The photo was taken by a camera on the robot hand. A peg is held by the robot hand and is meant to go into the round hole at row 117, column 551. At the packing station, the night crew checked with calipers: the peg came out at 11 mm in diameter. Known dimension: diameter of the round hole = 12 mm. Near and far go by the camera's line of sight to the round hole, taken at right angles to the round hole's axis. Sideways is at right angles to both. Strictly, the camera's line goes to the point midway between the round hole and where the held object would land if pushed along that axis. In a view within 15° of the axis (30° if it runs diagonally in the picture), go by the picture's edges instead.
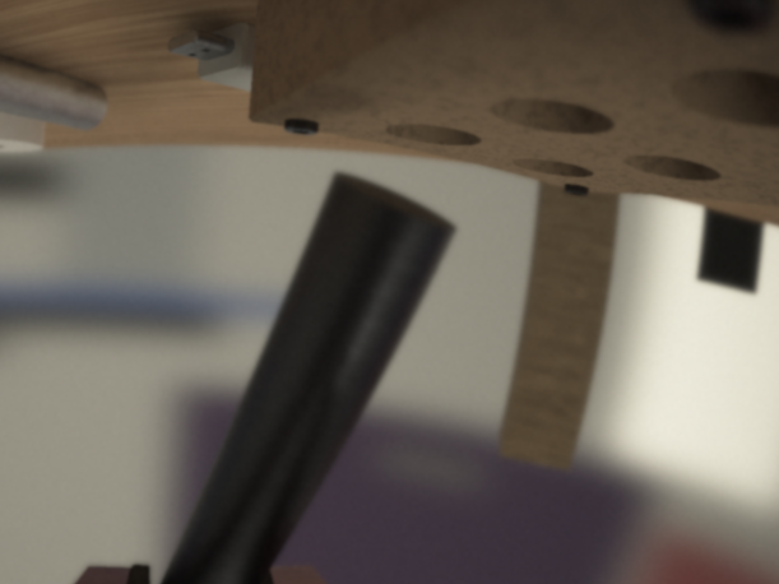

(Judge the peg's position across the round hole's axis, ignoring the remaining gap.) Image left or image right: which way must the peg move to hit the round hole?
Image right
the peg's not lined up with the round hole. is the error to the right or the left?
to the left
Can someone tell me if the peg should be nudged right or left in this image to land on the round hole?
It should be nudged right.
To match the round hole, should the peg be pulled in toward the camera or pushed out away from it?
Pushed out
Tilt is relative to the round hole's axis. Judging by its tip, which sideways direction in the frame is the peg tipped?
Right
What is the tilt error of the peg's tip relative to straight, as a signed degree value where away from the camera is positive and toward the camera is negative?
-8°
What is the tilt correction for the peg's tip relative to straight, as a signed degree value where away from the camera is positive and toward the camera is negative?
+8°
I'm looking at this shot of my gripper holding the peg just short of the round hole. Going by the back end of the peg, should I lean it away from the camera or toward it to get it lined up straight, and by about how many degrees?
Toward the camera, 8°
